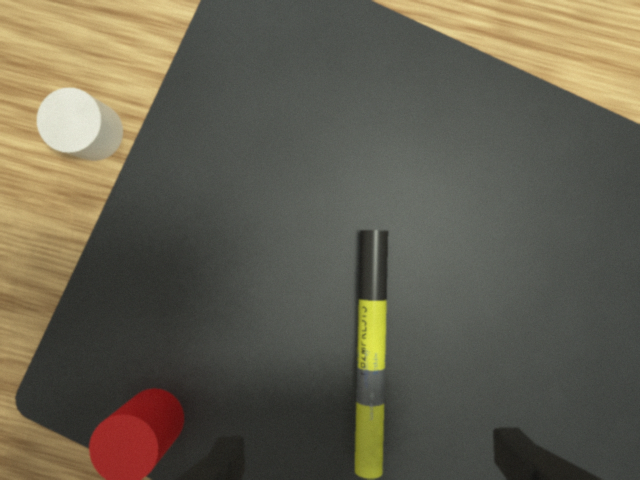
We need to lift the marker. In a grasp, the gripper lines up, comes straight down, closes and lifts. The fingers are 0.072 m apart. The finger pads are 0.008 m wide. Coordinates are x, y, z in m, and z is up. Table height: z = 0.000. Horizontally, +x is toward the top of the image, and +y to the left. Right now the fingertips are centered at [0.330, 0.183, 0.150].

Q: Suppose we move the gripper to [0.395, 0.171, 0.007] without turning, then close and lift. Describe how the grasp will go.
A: It's held firmly, and lifts cleanly.
